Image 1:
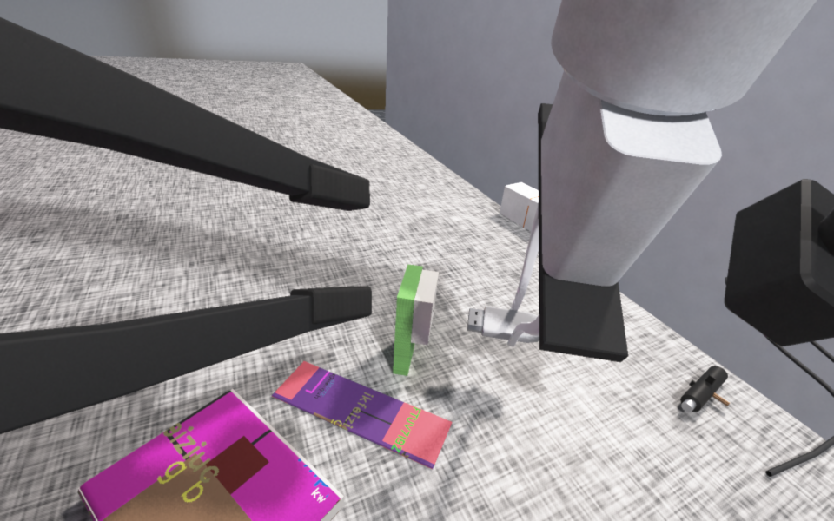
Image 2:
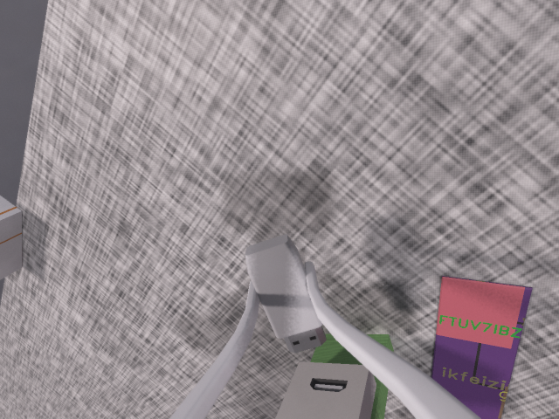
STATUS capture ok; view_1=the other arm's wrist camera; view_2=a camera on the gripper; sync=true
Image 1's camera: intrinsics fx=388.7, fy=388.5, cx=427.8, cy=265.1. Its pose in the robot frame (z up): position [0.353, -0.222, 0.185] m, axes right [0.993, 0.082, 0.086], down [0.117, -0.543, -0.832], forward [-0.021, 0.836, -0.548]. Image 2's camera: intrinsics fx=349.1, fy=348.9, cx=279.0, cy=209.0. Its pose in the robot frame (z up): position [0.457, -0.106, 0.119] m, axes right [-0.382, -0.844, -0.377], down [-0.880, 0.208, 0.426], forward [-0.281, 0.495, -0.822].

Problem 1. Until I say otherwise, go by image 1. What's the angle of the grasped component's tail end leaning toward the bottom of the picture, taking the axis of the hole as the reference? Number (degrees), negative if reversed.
0.0
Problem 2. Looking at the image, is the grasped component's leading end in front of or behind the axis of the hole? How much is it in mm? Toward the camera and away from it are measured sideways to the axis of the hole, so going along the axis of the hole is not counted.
1.3 mm in front
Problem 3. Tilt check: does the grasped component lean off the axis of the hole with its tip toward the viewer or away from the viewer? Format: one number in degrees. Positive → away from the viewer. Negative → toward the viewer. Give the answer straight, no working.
0.0
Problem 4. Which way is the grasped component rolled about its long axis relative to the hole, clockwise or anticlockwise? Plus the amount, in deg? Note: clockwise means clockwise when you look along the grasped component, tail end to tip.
23.2° anticlockwise
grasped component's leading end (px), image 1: [468, 318]
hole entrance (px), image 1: [432, 315]
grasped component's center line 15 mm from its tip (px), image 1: [493, 322]
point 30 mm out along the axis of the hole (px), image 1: [481, 323]
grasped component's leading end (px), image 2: [307, 345]
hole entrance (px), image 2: [327, 385]
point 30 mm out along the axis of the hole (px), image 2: [302, 322]
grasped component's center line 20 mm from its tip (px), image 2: [289, 300]
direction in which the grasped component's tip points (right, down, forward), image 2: [0.34, 0.89, 0.30]
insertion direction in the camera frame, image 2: [0.34, 0.89, 0.30]
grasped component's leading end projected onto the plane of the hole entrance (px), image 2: [326, 389]
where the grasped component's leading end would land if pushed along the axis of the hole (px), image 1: [432, 313]
